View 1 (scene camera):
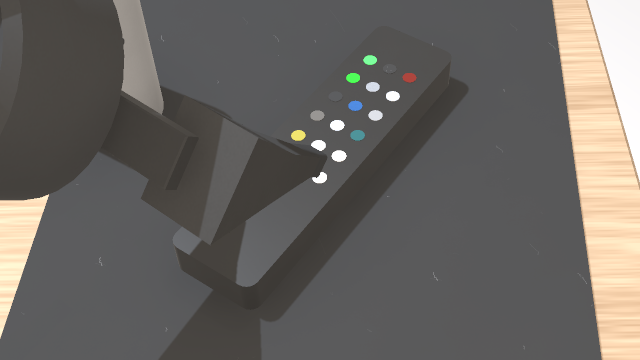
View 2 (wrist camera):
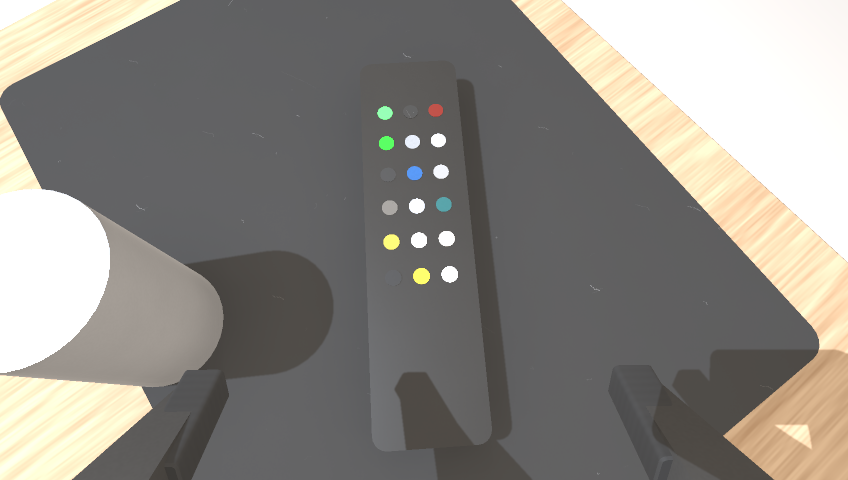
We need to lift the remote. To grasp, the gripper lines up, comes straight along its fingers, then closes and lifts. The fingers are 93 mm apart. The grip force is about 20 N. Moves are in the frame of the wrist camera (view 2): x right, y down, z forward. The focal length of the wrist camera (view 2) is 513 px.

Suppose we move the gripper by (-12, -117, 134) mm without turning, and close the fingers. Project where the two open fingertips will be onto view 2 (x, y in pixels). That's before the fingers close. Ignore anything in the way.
(305, 75) and (489, 75)

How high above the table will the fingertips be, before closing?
10 mm

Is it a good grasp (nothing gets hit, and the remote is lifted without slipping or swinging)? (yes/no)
yes

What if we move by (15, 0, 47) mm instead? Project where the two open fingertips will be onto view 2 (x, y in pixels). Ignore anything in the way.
(326, 343) and (602, 340)

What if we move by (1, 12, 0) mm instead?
(231, 433) and (613, 429)

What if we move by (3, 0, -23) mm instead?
(196, 415) and (665, 410)
